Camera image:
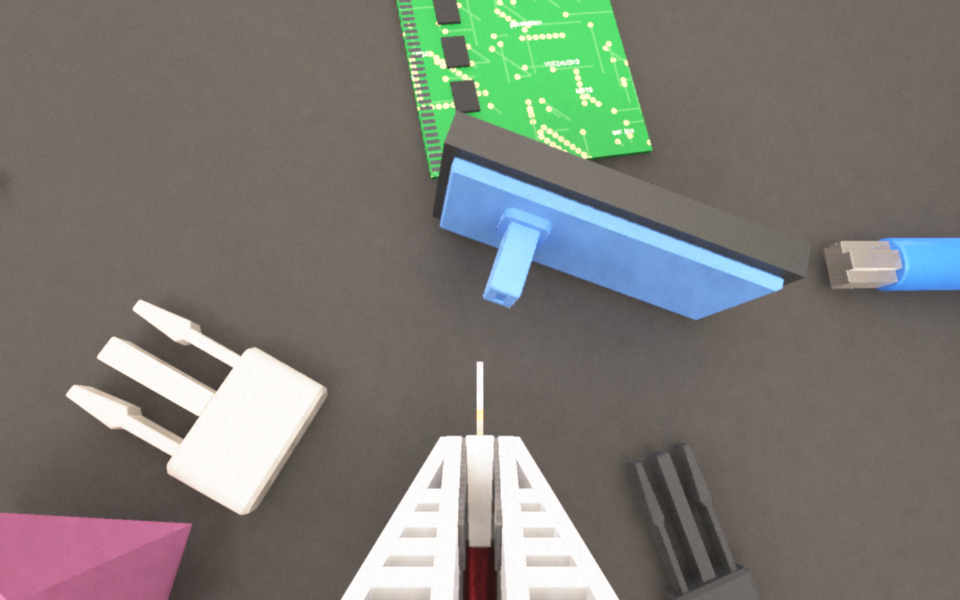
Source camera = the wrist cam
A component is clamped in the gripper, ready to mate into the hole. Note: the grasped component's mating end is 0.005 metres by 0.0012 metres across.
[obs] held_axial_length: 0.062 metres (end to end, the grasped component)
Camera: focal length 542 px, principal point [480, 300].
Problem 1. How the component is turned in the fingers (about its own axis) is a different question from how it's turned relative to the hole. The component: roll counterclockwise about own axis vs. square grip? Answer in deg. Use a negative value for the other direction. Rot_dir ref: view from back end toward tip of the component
0

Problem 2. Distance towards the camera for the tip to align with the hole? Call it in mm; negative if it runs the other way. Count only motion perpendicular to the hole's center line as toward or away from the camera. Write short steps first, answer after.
Tip at [479, 363], hole at [500, 298]
Gap along the axis ≈ 15.1 mm
Pushed straight in, it lands at [501, 296]
Its miss has a component of 2.6 px closer to the camera
Scale that way ≈ 1.29 px/mm
Offset = 2.6 / 1.29 = 2.0 mm
Final answer: -2.0

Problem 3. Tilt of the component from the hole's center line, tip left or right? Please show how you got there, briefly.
Tip at [479, 363]
30 mm back along its center line: [479, 519]
If it were straight, that would be at [431, 512]
The difference has a component of 48.6 px right
At about 5.23 px/mm, that's 48.6 / 5.23 = 9.3 mm
Its back end leans asin(9.3 / 30) = 18° that way, so its tip points left
Final answer: left
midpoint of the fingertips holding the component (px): [479, 458]
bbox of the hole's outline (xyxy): [493, 293, 506, 302]
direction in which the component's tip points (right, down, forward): [0.00, -0.97, 0.23]
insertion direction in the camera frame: [0.31, -0.91, 0.26]
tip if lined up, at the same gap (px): [478, 364]
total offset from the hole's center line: 2.0 mm
